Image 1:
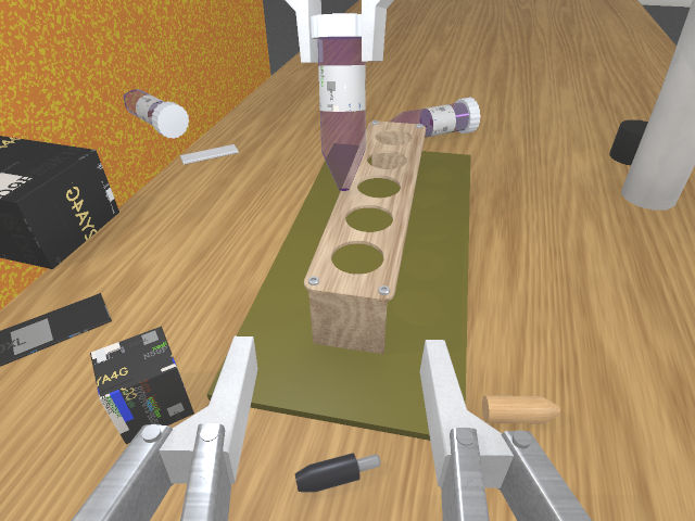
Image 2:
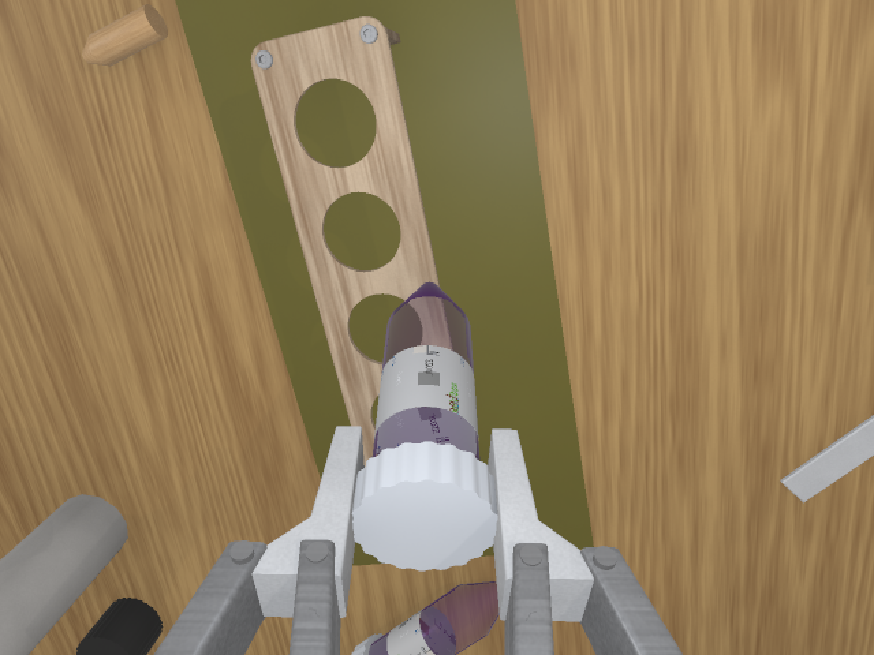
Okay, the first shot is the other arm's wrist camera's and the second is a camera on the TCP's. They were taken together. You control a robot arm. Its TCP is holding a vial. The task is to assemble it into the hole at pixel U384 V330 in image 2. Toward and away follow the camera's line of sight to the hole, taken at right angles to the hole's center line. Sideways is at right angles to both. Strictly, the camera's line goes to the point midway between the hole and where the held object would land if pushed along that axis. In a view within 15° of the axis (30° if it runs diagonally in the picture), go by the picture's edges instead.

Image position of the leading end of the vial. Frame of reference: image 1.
x=344, y=189

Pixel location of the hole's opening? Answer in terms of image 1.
x=378, y=186

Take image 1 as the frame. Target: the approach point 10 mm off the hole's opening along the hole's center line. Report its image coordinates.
x=379, y=172

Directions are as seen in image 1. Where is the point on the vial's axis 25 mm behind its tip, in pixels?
x=343, y=150

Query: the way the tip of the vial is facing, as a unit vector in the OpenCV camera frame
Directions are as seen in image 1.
[0.01, 0.93, 0.38]

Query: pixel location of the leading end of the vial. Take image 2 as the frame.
x=429, y=290

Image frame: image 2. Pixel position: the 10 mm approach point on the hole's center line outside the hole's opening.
x=379, y=339

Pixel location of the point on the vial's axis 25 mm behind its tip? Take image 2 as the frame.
x=428, y=331

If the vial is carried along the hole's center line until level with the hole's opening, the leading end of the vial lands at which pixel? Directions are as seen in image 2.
x=430, y=287

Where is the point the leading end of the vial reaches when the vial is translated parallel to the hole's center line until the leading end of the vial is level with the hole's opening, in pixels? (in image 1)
x=344, y=193

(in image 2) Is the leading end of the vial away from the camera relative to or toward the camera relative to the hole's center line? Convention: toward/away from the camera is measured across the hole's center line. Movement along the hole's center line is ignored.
Toward

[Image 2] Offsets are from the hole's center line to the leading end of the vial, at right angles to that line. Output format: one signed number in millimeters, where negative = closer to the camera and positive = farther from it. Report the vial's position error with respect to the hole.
-23.8

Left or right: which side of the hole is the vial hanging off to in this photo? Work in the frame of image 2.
right

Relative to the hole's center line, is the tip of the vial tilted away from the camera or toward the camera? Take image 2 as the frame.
Toward

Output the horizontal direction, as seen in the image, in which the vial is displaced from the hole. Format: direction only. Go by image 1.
left
